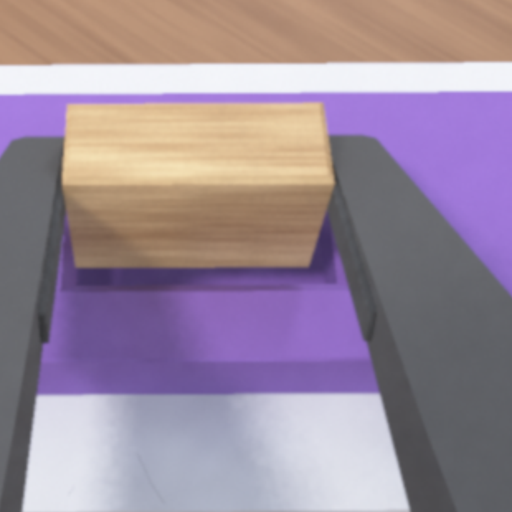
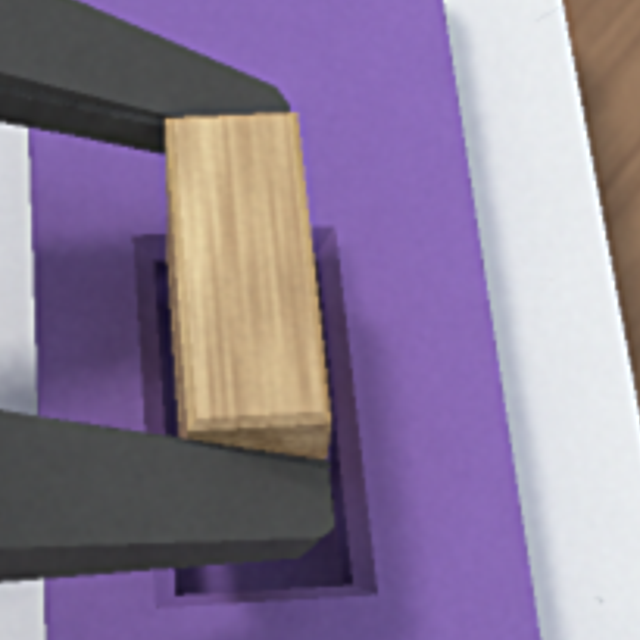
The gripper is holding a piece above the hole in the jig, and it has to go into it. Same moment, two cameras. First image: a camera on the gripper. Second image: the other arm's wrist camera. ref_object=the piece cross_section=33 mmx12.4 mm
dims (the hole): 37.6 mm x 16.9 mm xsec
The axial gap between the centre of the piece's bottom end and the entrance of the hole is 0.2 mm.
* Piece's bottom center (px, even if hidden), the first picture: (190, 232)
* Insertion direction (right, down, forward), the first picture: [0.00, 0.52, 0.85]
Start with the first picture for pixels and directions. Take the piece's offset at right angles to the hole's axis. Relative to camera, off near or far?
Near
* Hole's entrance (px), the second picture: (250, 407)
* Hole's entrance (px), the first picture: (205, 227)
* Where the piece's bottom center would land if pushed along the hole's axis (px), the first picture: (190, 232)
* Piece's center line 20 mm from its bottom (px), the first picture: (196, 154)
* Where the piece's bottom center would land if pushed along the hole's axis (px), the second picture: (238, 388)
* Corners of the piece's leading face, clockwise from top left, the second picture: (174, 256), (280, 250), (307, 528), (194, 534)
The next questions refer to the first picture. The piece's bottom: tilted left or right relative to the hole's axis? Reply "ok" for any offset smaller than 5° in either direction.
ok
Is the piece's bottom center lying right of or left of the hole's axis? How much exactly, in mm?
Left, 2 mm
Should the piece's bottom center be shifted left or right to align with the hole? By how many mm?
Right, 2 mm
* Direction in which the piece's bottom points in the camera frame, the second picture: [-0.03, 0.49, 0.87]
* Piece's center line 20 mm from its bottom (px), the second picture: (244, 280)
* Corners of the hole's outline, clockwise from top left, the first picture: (79, 179), (327, 177), (339, 277), (75, 279)
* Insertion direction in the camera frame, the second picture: [-0.03, 0.49, 0.87]
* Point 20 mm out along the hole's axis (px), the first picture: (212, 149)
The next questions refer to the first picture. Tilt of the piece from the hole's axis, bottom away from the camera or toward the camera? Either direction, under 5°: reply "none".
none
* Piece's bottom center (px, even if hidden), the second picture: (238, 387)
